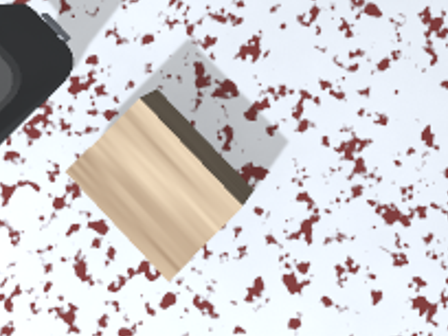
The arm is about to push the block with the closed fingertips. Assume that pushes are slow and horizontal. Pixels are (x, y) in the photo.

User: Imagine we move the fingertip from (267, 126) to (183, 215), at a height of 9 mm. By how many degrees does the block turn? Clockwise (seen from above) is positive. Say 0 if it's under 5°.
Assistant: 47
